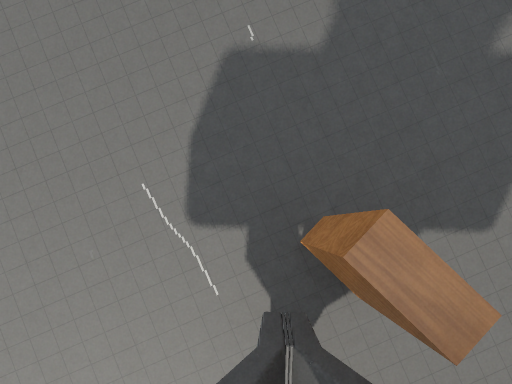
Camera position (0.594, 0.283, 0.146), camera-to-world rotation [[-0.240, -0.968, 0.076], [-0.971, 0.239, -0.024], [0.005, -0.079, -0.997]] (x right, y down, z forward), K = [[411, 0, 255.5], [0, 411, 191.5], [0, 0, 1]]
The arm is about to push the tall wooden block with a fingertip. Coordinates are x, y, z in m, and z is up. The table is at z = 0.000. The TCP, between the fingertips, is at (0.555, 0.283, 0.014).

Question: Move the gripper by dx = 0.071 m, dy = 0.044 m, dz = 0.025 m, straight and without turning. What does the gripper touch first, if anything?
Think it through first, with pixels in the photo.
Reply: Path of the gripper's tip: (283, 344) to (63, 143)
Height above the table: 0.014 m to 0.039 m
Nothing is in the way.
Answer: Nothing

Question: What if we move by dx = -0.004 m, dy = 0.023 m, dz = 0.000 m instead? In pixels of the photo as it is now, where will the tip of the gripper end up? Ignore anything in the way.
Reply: (215, 375)
